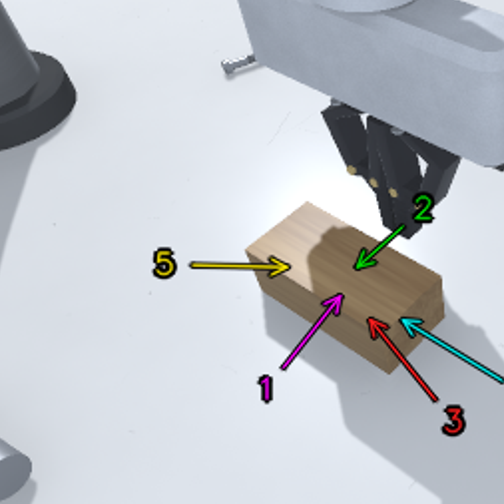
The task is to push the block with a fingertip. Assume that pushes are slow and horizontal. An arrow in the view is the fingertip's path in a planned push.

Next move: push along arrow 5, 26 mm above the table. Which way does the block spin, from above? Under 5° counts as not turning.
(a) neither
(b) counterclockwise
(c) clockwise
c
